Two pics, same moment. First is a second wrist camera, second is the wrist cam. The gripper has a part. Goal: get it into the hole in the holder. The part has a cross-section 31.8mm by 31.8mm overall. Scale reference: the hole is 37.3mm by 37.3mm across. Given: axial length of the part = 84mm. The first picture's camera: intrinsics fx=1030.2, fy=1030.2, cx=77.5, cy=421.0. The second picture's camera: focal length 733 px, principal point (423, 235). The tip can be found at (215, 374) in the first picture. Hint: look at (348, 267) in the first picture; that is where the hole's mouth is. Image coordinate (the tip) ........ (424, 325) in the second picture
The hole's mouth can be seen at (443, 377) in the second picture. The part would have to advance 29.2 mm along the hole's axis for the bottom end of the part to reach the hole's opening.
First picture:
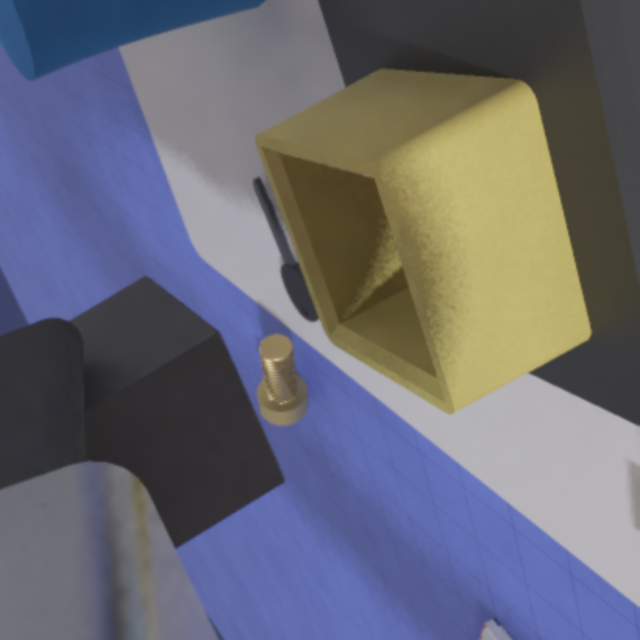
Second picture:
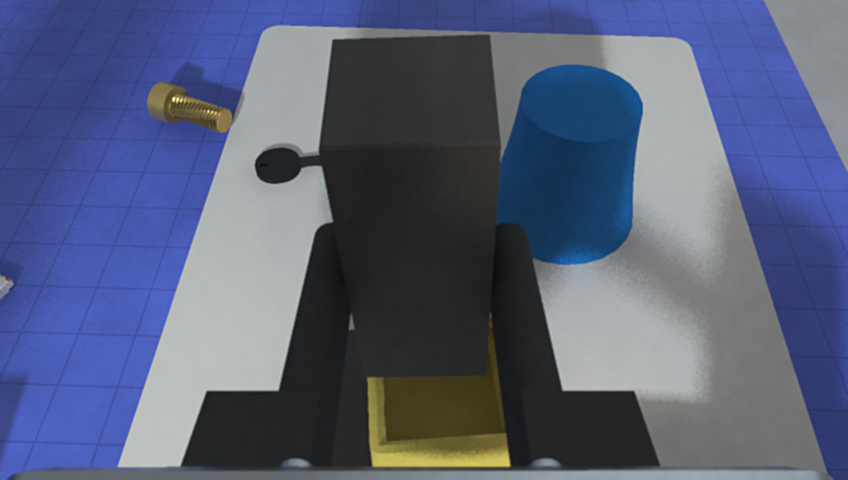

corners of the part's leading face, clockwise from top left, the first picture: (149, 277), (220, 332), (284, 477), (210, 407)
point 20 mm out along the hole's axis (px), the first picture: (249, 321)
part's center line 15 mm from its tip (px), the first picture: (142, 418)
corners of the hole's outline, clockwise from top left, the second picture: (380, 330), (495, 322), (513, 429), (385, 438)
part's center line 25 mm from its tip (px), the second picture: (421, 271)
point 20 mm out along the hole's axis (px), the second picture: (445, 341)
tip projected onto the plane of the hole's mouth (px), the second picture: (424, 379)
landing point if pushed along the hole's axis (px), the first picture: (358, 296)
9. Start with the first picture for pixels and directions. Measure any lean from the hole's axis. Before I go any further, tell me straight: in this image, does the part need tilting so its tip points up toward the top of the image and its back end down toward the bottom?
No
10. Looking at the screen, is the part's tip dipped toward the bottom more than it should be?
No
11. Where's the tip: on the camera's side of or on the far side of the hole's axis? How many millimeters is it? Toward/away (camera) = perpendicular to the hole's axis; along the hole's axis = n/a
2.4 mm to the far side
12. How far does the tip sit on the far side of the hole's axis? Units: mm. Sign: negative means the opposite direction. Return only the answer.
2.4
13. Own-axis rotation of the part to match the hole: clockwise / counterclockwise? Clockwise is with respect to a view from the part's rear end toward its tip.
counterclockwise
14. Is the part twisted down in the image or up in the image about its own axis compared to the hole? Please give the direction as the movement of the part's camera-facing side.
down
